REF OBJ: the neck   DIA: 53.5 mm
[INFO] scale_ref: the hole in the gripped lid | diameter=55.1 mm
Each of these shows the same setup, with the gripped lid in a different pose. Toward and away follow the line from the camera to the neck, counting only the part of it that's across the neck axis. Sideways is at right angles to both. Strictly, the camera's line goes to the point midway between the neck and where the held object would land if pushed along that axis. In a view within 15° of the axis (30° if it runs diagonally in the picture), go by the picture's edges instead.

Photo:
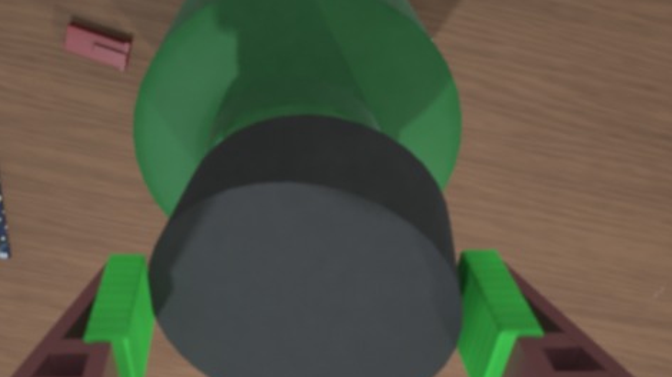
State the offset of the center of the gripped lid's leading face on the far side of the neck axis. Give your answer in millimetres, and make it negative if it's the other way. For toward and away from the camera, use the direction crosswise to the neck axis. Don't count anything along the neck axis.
-8.3
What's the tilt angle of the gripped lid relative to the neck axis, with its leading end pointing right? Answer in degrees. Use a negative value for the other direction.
8
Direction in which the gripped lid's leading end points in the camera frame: [0.20, -0.56, 0.80]

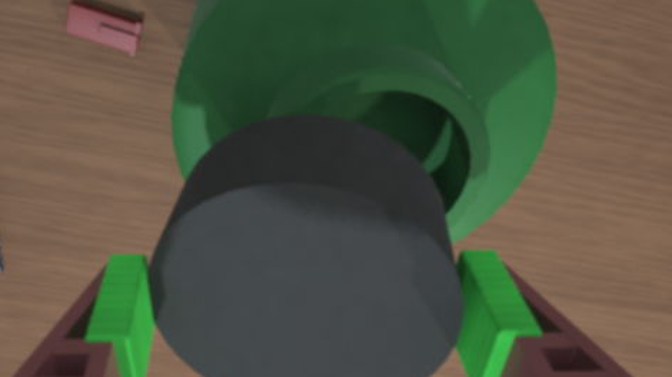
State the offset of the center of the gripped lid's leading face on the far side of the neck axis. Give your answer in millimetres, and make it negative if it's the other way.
2.4
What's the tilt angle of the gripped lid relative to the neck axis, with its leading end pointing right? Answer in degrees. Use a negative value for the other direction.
9
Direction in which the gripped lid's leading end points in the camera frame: [0.15, -0.57, 0.81]

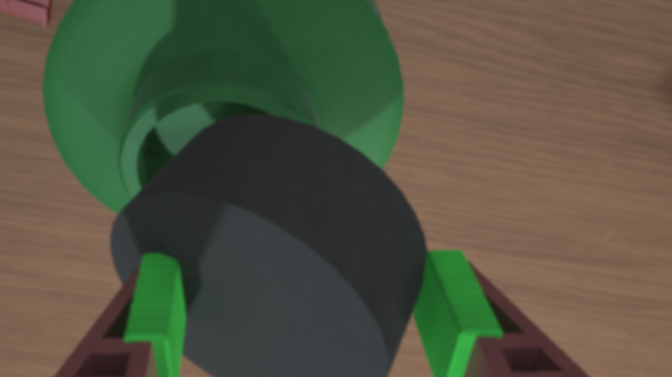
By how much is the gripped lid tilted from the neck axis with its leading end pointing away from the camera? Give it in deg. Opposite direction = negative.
-1
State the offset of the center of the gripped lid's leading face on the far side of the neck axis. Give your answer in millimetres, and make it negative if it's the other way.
-3.7
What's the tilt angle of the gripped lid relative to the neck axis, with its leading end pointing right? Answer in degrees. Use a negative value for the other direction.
28
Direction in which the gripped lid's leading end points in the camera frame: [0.47, -0.61, 0.64]

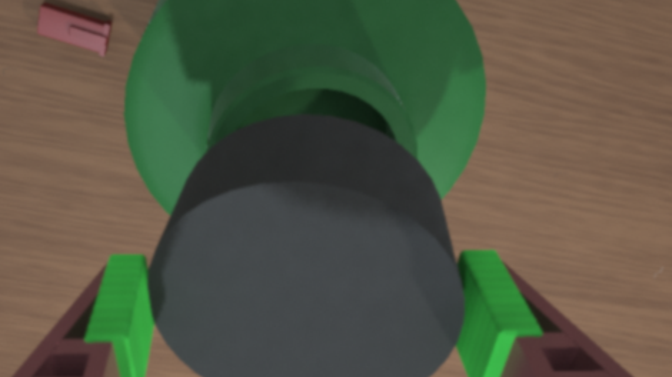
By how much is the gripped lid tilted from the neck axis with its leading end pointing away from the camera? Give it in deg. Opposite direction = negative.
2
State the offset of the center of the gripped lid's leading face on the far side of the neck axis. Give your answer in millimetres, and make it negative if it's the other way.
3.9
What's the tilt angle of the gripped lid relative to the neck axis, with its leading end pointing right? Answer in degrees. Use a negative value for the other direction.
8
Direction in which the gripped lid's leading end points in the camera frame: [0.14, -0.56, 0.82]

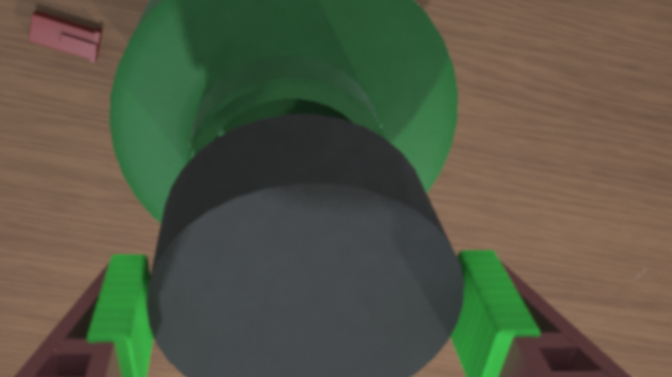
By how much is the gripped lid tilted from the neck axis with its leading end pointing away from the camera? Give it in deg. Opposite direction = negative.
0
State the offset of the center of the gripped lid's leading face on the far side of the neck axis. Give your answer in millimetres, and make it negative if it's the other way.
0.0
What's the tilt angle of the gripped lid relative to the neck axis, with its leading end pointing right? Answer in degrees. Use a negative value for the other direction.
0
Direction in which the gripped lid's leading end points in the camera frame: [-0.01, -0.57, 0.82]

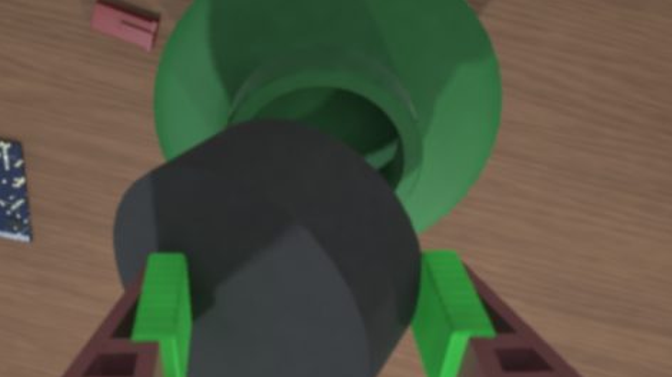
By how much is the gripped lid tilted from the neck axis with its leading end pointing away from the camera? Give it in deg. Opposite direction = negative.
3
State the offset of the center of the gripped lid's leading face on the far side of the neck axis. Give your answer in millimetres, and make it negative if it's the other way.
3.1
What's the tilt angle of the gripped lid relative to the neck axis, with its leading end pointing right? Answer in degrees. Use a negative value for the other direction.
28
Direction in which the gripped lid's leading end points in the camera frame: [0.57, -0.43, 0.70]

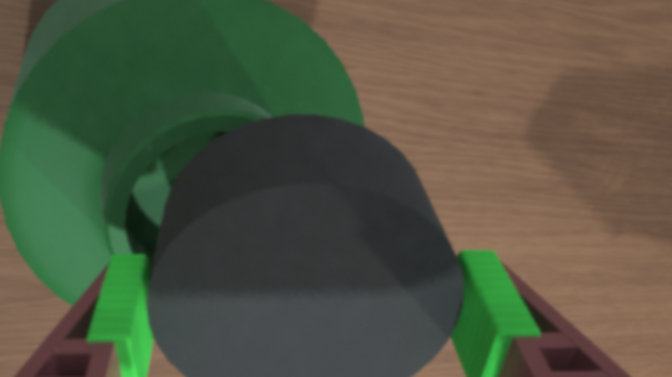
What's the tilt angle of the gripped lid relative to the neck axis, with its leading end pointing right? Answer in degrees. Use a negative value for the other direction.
18
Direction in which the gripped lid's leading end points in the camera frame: [-0.01, -0.57, 0.82]

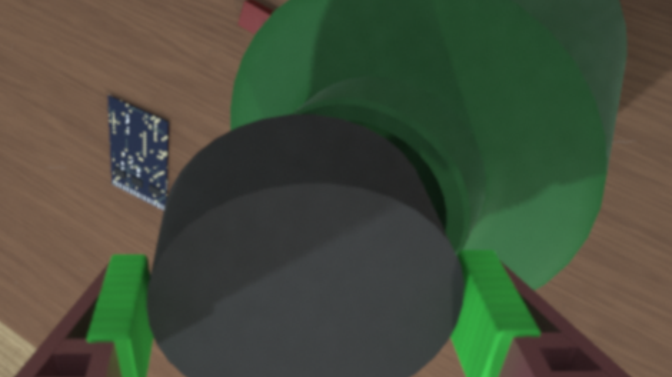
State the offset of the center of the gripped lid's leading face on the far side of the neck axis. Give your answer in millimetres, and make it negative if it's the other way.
3.5
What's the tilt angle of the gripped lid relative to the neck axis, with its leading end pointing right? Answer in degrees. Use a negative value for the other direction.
-28
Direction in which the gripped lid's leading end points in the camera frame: [-0.01, -0.57, 0.82]
